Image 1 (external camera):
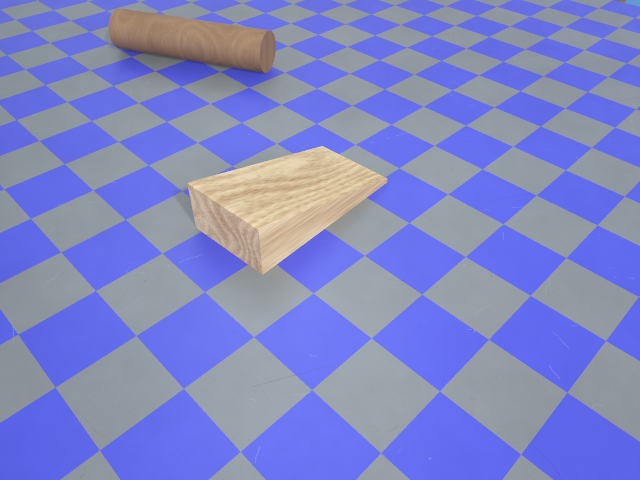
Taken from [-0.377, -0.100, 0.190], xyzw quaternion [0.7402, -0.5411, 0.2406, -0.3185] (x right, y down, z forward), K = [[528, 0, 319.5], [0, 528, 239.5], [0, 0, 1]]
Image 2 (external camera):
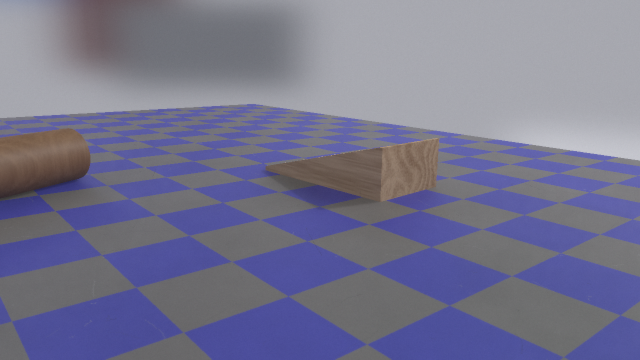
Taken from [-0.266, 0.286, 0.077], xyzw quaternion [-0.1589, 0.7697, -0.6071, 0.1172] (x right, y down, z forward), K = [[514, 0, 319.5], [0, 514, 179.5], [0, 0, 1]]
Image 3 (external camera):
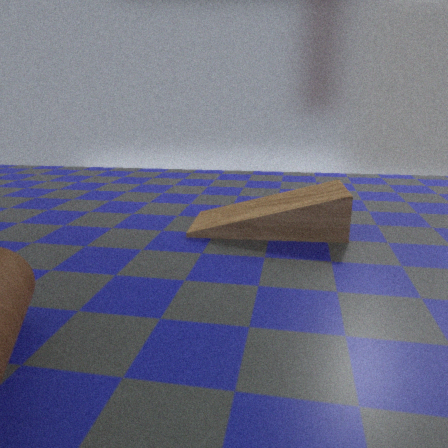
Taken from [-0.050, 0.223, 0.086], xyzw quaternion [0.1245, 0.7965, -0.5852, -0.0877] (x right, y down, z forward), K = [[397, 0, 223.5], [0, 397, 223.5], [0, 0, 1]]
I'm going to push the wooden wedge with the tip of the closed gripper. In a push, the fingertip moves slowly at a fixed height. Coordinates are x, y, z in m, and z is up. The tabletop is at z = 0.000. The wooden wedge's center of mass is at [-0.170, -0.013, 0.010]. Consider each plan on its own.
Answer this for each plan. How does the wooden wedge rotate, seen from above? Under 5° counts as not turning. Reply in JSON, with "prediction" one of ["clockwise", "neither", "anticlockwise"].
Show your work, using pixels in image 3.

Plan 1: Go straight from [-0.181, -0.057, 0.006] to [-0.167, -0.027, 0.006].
Center of mass: [287, 214]
Path: [274, 203] to [274, 214]
Looking along the push, its line passes 0.008 m right of the center of mass.
Pushing on the right turns it counterclockwise.
Answer: {"prediction": "anticlockwise"}

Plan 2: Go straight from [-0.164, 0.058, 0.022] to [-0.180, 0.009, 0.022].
Center of mass: [287, 214]
Path: [340, 229] to [317, 203]
Looking along the push, its line passes 0.016 m right of the center of mass.
Pushing on the right turns it counterclockwise.
Answer: {"prediction": "anticlockwise"}

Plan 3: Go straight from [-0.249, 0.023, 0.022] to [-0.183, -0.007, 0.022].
Center of mass: [287, 214]
Path: [422, 201] to [310, 198]
The line of the push goes through the center of mass.
That leaves almost no lever to turn it.
Answer: {"prediction": "neither"}

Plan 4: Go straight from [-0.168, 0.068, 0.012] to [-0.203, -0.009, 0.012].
Center of mass: [287, 214]
Path: [357, 254] to [332, 208]
Looking along the push, its line passes 0.032 m right of the center of mass.
Pushing on the right turns it counterclockwise.
Answer: {"prediction": "anticlockwise"}

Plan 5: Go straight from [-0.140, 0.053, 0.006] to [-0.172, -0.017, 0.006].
Center of mass: [287, 214]
Path: [291, 260] to [286, 217]
The line of the push goes through the center of mass.
That leaves almost no lever to turn it.
Answer: {"prediction": "neither"}
